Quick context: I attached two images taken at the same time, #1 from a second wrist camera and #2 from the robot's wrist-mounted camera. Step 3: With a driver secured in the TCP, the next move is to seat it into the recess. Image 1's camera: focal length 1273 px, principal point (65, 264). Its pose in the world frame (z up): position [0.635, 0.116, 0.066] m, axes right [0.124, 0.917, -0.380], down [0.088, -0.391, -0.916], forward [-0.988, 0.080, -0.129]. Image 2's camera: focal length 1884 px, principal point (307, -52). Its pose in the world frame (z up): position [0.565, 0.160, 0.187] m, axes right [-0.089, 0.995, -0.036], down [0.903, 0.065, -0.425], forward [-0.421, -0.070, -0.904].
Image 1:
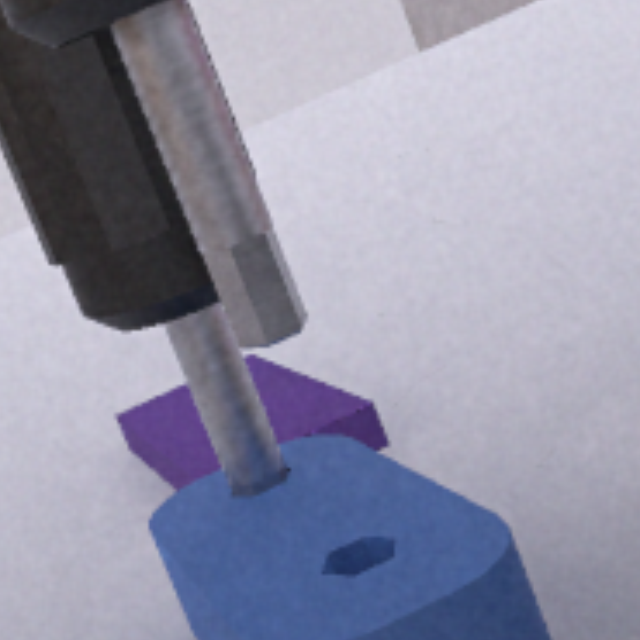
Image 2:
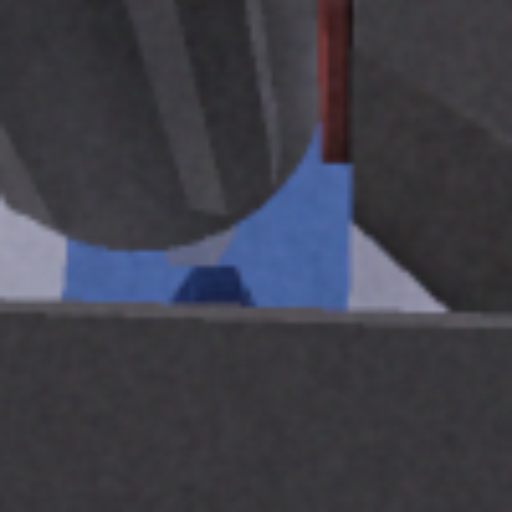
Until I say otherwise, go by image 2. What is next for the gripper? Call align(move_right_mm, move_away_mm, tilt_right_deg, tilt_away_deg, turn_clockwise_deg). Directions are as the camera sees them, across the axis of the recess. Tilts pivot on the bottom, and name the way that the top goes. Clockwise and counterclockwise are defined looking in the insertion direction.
align(-0.4, 0.0, 0, 0, 0)
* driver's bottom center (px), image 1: (275, 336)
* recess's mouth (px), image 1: (359, 555)
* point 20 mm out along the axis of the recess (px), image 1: (283, 366)
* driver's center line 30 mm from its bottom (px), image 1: (155, 33)
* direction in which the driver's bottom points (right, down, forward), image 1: [0.38, 0.92, 0.13]
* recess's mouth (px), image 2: (212, 303)
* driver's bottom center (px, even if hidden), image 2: (194, 231)
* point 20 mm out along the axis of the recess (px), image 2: (193, 242)
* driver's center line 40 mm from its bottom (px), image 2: (137, 48)
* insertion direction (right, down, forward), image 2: [0.04, 0.43, 0.90]
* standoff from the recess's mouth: 0.023 m
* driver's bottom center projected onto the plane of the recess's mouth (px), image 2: (216, 302)
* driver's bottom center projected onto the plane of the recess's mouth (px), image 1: (362, 554)
